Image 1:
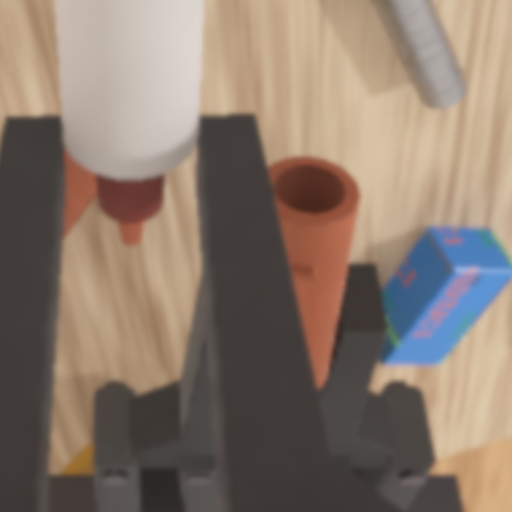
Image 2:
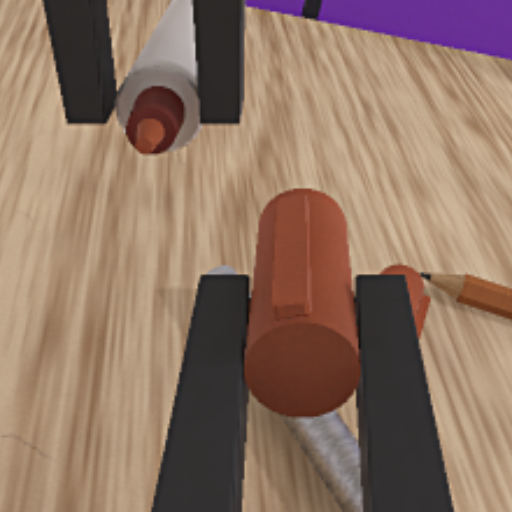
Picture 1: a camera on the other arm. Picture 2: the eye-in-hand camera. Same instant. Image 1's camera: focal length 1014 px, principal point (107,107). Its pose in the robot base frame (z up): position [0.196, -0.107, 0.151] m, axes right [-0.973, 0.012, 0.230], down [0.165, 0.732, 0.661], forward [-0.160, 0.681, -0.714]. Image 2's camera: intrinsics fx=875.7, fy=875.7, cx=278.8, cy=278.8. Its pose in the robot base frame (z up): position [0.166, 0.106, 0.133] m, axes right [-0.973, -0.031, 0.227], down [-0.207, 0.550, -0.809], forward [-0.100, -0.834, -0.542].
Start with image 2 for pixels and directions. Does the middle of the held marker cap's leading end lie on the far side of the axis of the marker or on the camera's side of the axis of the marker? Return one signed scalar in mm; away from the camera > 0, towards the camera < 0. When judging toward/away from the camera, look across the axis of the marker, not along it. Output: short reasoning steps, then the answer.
Image 2: leading end at (302,227), marker at (144,146)
Image 1: leading end at (309,188), marker at (131,238)
Let g be the gap along the axis, d the offset away from image 2's camera, and s the offset to the right in image 2
s ≈ 25.4 mm
In image 2 it looks 1.2 mm out along the axis: 0.39 g + 0.89 d - 0.23 s = 1.2
In image 1 it looks -6.4 mm out along the axis: 0.69 g - 0.71 d - 0.16 s = -6.4
Solving: g = 3.3 mm, d = 6.5 mm
Answer: +6.5
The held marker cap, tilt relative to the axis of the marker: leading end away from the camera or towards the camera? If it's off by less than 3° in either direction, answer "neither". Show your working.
If it were straight, the held marker cap would be seen about 26° from end-on
It's seen about 26° from end-on
Its tail end leans 26 - 26 = 0°
Answer: neither
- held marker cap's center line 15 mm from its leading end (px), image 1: (298,266)
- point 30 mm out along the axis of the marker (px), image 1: (132,388)
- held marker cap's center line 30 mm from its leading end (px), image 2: (302,337)
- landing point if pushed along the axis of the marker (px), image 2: (302,219)
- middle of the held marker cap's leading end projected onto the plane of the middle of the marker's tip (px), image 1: (311,170)
